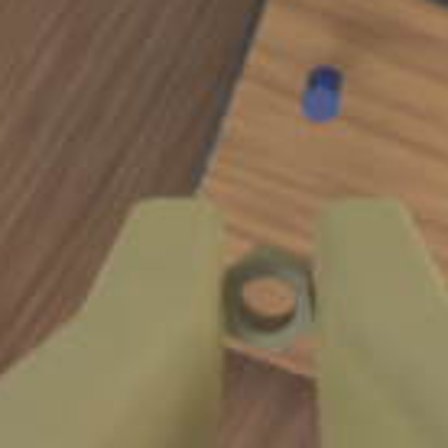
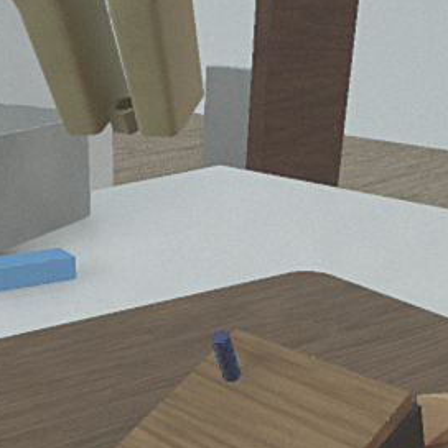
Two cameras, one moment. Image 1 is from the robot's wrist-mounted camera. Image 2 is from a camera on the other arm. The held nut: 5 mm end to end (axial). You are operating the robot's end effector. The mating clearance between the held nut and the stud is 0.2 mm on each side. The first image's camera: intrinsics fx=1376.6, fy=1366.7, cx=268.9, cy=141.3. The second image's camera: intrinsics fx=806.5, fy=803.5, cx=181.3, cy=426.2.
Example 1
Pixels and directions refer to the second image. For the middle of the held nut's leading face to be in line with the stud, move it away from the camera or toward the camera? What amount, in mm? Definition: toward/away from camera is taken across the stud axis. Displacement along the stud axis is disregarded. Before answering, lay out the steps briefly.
The second image: leading end at [135, 123], stud at [219, 336]
The first image: leading end at [270, 289], stud at [319, 105]
Let g be the gap along the axis, d the offset away from the second image's camera, and s the offset to the right in the second image
s ≈ -3.8 mm
In the second image it looks 53.9 mm out along the axis: 0.78 g + 0.63 d + 0.01 s = 53.9
In the first image it looks 20.7 mm out along the axis: 0.23 g - 0.72 d - 0.66 s = 20.7
Solving: g = 71.2 mm, d = -2.5 mm
Answer: 2.5 mm away

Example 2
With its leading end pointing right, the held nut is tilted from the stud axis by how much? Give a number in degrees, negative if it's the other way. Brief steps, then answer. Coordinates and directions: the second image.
Leading end at [135, 123]
10 mm back along its center line: [121, 83]
If it were straight, that would be at [122, 82]
The difference has a component of 1.0 px left
At about 4.4 px/mm, that's 1.0 / 4.4 = 0.2 mm
Its back end leans asin(0.2 / 10) = 1° that way, so its leading end points right
Answer: 1

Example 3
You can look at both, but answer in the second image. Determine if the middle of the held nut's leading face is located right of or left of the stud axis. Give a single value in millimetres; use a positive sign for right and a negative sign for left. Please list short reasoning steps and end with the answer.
Leading end at [135, 123], stud at [219, 336]
Gap along the axis ≈ 71.3 mm
Pushed straight on, it lands at [208, 344]
Its miss has a component of 12.7 px left
Scale that way ≈ 3.35 px/mm
Offset = 12.7 / 3.35 = 3.8 mm
Answer: -3.8
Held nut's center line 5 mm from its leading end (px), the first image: [265, 305]
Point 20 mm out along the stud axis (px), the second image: [202, 283]
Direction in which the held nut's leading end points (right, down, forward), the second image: [0.29, 0.67, 0.69]
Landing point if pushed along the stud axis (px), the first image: [306, 128]
